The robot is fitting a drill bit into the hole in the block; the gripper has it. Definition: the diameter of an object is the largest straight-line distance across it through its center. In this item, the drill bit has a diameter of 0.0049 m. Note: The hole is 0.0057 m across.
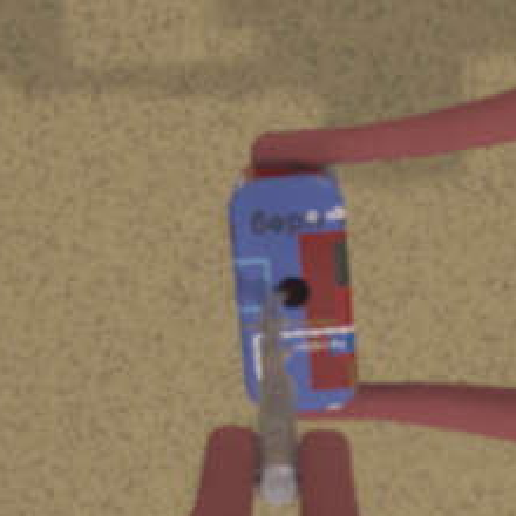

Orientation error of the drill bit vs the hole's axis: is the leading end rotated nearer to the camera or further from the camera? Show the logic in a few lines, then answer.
If it were straight, the drill bit would be seen about 18° from end-on
It's seen about 20° from end-on
Its tail end leans 20 - 18 = 2° further from the camera, so its leading end points nearer to the camera
Final answer: Nearer
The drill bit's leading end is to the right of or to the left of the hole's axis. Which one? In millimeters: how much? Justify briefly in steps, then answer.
Leading end at (274, 300), hole at (293, 292)
Gap along the axis ≈ 0.2 mm
Pushed straight in, it lands at (274, 299)
Its miss has a component of 18.4 px to the left
Scale that way ≈ 6.1 px/mm
Offset = 18.4 / 6.1 = 3.0 mm
Final answer: Left, 3.0 mm
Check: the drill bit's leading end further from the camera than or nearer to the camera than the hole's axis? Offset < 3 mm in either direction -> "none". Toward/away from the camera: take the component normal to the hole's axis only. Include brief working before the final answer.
Leading end at (274, 300), hole at (293, 292)
Gap along the axis ≈ 0.2 mm
Pushed straight in, it lands at (274, 299)
Its miss has a component of 7.7 px further from the camera
Scale that way ≈ 5.86 px/mm
Offset = 7.7 / 5.86 = 1.3 mm
Final answer: none
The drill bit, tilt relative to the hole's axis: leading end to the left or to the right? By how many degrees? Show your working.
Leading end at (274, 300)
50 mm back along its center line: (277, 447)
If it were straight, that would be at (265, 430)
The difference has a component of 12.4 px to the right
At about 8.63 px/mm, that's 12.4 / 8.63 = 1.4 mm
Its tail end leans asin(1.4 / 50) = 2° that way, so its leading end points to the left
Final answer: Left, 2 deg
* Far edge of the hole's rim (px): (292, 309)
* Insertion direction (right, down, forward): [0.03, -0.19, 0.98]
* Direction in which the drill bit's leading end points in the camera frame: [0.01, -0.23, 0.97]
